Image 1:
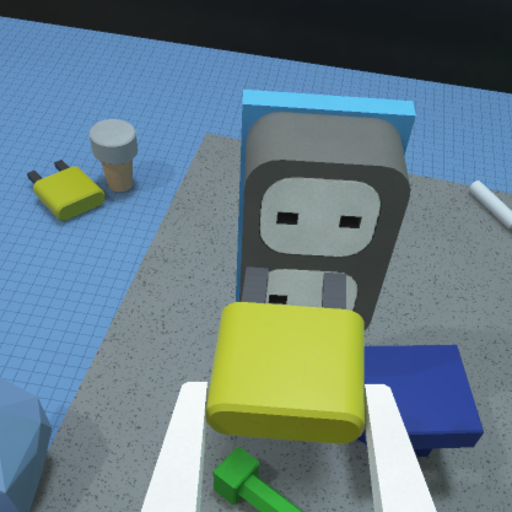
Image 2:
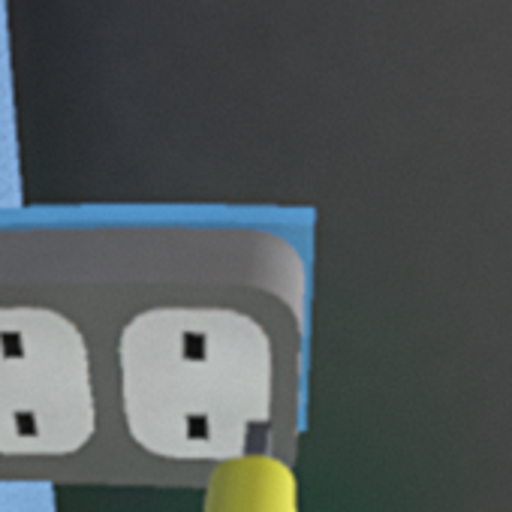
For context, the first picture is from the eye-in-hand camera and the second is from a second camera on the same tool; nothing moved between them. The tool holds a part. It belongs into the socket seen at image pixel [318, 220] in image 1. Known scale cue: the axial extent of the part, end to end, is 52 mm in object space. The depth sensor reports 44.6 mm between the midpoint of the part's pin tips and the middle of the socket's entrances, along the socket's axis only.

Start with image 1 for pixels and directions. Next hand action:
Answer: Tilt the part's tail end 4 degrees to the right, pivoting on its tip. Turn it 3 degrees clockwise, as seen from its tail end. Shift the part 7.9 mm to the right and 18.4 mm away from the viewer. Then push it straight in.
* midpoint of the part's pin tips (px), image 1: (296, 274)
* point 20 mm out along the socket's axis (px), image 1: (321, 260)
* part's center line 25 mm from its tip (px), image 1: (290, 341)
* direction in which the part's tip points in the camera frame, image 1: [0.08, -0.84, 0.54]
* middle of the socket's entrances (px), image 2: (195, 388)
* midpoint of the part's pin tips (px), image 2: (261, 484)
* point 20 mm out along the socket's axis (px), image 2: (185, 443)
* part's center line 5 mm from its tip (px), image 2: (259, 501)
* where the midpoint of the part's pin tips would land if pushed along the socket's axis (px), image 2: (273, 350)
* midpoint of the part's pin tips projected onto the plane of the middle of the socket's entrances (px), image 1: (293, 176)
